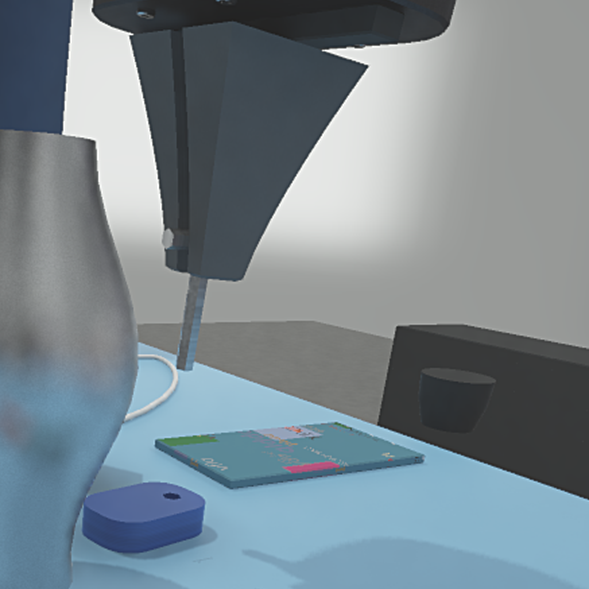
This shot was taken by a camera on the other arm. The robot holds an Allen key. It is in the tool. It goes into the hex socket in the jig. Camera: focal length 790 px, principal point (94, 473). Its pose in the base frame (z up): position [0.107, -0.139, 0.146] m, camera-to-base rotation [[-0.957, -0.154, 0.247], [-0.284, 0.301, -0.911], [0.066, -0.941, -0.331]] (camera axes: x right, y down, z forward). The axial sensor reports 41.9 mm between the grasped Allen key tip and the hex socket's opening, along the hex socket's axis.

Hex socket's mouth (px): (171, 496)
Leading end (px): (183, 369)
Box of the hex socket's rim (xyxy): [162, 492, 181, 499]
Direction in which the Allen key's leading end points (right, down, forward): [-0.12, 0.92, 0.39]
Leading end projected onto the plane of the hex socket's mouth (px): (170, 496)
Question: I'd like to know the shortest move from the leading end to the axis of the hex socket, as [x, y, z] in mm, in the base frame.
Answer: [-0.4, -0.6, 0.0]
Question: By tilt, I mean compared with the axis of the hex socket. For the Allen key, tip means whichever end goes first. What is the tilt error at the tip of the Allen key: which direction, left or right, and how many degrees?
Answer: Left, 3°
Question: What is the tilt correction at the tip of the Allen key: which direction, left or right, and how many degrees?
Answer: Right, 3°
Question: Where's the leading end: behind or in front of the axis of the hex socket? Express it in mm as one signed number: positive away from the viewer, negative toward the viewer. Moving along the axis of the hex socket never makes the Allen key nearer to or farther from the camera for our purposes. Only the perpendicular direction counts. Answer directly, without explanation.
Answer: -0.5
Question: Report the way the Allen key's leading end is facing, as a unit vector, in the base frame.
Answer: [0.07, -0.04, -1.00]
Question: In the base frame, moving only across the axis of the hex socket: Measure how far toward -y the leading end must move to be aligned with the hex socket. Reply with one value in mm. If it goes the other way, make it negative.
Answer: 0.6
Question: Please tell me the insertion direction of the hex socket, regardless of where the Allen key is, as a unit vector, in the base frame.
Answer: [0.00, 0.00, -1.00]
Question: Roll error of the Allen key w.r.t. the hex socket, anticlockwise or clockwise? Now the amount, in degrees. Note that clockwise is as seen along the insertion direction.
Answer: Unclear from this view: probably between 32° clockwise and 2° anticlockwise. I'd look again from closer, or from another side.
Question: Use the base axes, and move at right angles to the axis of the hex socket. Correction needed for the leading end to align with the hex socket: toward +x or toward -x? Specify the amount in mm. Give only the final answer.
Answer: 0.4 mm -x
